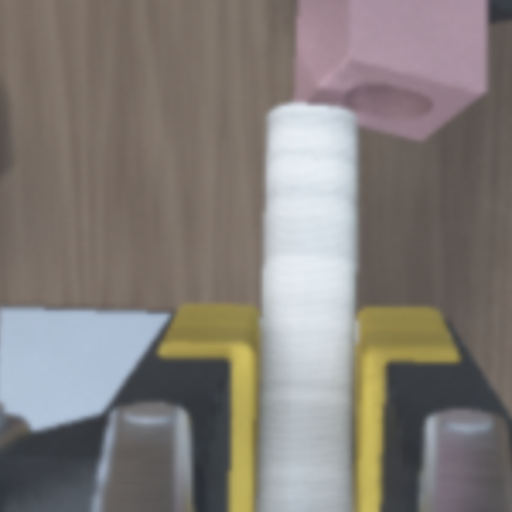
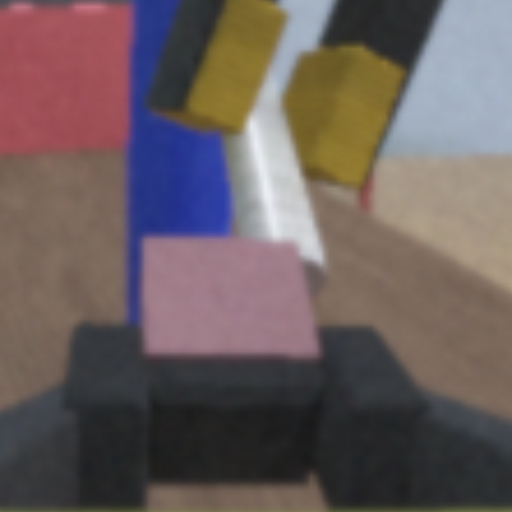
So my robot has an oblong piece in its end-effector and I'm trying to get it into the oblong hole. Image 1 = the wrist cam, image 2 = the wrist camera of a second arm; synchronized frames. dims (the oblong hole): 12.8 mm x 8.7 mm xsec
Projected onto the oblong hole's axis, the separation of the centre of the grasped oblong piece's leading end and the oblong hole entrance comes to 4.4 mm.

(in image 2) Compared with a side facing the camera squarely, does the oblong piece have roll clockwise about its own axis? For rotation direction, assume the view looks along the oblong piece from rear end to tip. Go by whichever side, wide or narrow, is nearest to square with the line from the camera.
no
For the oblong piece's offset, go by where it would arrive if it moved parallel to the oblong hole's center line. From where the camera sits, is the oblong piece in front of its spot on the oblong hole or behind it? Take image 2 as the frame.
behind
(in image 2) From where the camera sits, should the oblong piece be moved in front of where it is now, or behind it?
in front
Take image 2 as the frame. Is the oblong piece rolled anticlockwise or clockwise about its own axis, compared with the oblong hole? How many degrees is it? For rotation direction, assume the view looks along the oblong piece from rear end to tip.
16° anticlockwise
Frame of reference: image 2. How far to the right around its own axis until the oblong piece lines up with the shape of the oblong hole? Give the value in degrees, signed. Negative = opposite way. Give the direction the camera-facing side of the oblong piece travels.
-16
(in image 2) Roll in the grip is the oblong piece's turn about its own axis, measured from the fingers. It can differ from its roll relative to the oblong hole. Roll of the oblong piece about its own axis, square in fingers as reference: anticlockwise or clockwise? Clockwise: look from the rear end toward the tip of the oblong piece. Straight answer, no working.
clockwise
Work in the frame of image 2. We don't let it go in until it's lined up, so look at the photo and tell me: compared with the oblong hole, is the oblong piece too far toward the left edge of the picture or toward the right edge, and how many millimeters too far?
Toward the right edge, 10 mm
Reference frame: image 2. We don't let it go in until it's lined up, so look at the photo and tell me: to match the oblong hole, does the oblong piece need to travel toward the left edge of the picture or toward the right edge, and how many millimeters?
Toward the left edge, 10 mm
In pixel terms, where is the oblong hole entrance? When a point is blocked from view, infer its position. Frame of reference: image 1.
(387, 102)
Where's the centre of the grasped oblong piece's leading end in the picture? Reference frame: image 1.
(312, 119)
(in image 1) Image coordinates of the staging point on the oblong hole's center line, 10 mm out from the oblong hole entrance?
(386, 169)
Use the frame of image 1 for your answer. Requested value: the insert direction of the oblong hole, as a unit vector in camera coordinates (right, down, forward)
[0.05, -0.95, 0.30]
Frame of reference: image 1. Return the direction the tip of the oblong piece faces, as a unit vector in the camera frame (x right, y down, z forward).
[0.04, -0.96, 0.29]
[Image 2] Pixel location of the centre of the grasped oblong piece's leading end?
(286, 276)
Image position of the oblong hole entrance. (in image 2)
(216, 286)
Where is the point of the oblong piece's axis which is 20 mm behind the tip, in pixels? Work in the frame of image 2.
(269, 199)
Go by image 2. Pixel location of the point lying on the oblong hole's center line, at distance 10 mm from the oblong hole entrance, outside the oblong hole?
(212, 243)
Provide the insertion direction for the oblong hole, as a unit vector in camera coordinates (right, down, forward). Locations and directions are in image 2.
[0.00, 0.64, -0.77]
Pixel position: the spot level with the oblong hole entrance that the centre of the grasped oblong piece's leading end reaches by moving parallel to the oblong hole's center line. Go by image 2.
(290, 296)
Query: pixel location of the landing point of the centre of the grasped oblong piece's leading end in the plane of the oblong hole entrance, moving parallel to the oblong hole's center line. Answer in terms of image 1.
(313, 89)
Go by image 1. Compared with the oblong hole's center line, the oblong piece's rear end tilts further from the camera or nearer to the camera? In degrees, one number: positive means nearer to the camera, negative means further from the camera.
-1
